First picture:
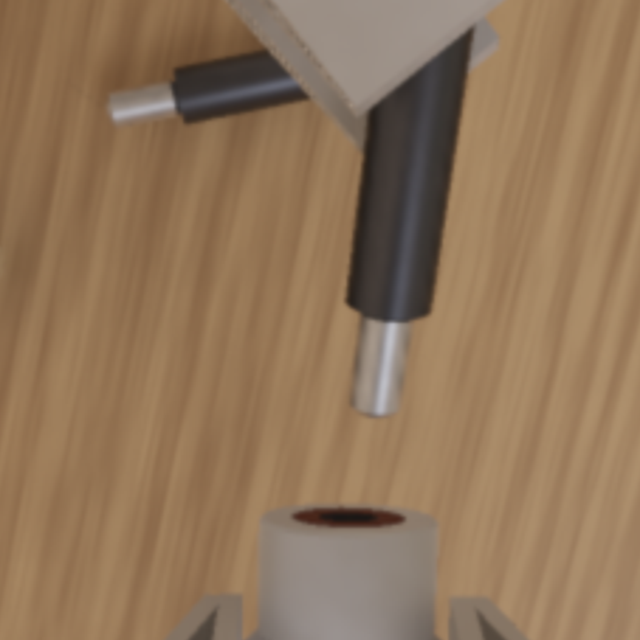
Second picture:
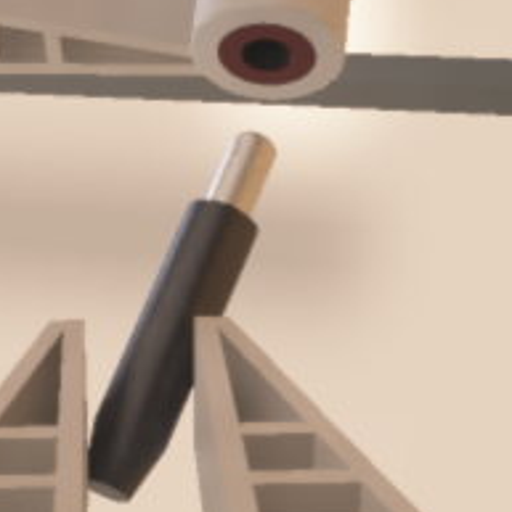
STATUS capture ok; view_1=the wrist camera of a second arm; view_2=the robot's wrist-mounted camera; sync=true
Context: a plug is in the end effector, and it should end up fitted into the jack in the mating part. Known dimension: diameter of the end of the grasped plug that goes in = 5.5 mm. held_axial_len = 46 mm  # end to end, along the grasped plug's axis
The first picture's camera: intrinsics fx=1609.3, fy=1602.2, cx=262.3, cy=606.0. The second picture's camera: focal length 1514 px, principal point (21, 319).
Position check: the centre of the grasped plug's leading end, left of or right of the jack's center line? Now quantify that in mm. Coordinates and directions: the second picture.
Right, 0.2 mm

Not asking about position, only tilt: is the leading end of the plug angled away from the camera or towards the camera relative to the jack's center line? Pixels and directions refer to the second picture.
Towards

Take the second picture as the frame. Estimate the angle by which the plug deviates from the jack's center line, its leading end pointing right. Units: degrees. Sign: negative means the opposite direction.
+14.3

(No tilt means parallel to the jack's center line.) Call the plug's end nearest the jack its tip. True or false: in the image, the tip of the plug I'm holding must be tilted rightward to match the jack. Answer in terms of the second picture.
False

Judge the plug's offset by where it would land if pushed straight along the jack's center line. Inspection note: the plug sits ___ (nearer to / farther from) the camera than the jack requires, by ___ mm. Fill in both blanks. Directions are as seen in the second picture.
Farther from, 2.2 mm

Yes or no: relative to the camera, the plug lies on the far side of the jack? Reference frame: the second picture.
Yes

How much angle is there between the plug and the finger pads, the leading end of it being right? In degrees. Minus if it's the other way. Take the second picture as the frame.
+23.9

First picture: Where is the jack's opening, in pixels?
(348, 517)

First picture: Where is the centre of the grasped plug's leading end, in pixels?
(373, 411)

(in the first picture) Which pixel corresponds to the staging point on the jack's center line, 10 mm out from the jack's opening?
(351, 419)

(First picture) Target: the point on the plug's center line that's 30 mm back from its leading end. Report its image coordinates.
(415, 105)

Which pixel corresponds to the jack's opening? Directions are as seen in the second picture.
(266, 55)

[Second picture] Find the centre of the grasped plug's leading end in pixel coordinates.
(257, 140)

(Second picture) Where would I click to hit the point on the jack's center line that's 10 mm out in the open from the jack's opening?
(257, 123)

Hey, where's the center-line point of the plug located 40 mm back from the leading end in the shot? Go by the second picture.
(126, 443)

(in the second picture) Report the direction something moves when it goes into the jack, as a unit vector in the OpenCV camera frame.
[0.17, -0.87, 0.46]

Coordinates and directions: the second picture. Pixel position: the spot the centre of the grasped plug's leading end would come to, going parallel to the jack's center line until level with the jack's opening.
(266, 66)

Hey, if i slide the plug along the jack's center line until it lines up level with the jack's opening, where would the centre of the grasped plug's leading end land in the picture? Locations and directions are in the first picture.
(370, 517)

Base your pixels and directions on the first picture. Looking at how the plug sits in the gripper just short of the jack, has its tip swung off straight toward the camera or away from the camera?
Its tip has swung 14.5° away from the camera.

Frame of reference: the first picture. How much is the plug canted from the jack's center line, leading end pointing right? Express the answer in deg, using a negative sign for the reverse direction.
-5.7

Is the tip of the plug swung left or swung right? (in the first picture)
It's swung left.
